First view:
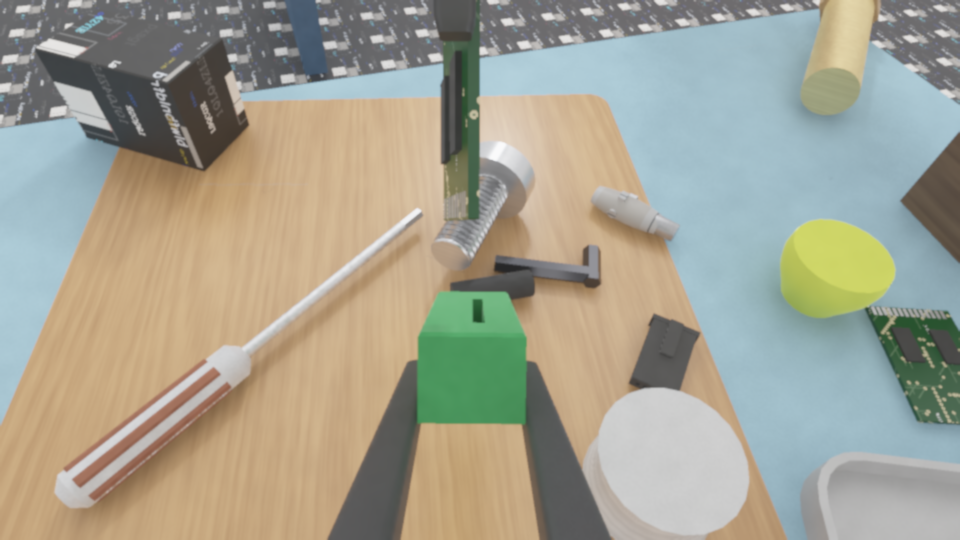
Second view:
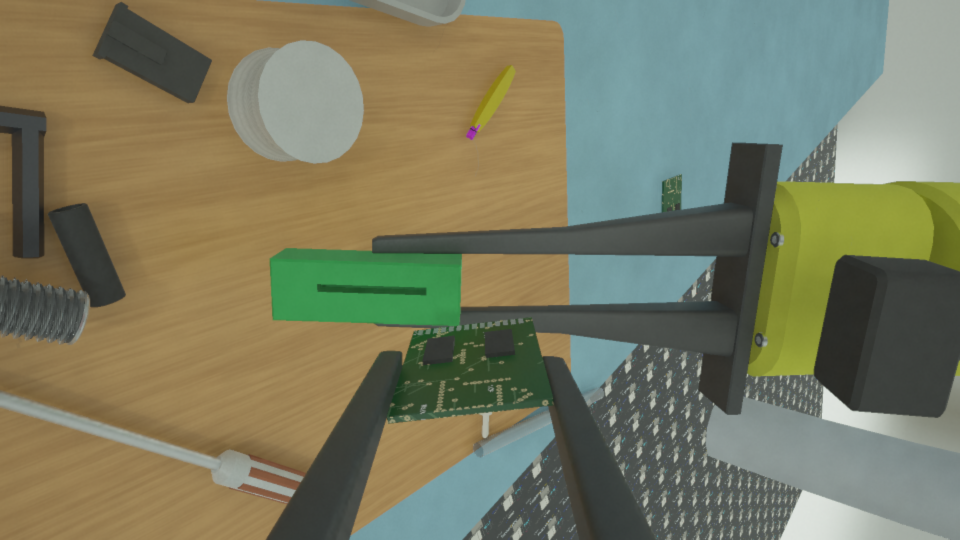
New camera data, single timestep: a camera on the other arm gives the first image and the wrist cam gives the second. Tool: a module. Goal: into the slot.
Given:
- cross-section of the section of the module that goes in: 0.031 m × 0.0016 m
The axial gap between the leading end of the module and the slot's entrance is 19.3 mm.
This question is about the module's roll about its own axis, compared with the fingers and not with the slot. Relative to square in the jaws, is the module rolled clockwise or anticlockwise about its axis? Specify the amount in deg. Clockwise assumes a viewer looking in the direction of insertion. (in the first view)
anticlockwise, 9°

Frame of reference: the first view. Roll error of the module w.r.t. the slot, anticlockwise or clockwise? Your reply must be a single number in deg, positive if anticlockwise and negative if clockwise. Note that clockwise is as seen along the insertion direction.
9

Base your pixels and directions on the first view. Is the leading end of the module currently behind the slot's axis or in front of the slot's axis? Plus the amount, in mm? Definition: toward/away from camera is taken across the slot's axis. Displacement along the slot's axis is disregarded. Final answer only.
in front, 29.5 mm

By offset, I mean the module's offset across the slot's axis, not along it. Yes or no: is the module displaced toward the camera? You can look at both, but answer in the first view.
Yes

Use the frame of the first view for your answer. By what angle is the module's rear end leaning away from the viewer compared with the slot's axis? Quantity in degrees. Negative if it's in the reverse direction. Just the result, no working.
1
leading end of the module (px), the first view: [458, 220]
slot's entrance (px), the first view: [478, 309]
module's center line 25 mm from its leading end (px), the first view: [458, 61]
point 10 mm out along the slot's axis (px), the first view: [478, 263]
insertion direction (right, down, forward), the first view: [-0.01, 1.00, 0.09]
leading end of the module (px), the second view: [472, 326]
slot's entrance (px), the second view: [371, 289]
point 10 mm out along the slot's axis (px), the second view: [365, 299]
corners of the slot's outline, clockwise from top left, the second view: [317, 284], [426, 287], [426, 295], [317, 291]
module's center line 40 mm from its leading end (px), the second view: [470, 396]
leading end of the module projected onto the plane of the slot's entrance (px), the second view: [472, 304]
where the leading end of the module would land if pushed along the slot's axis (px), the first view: [457, 337]

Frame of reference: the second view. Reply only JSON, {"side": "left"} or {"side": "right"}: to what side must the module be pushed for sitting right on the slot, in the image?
{"side": "left"}

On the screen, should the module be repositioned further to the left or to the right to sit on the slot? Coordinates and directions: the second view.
It should be repositioned further to the left.
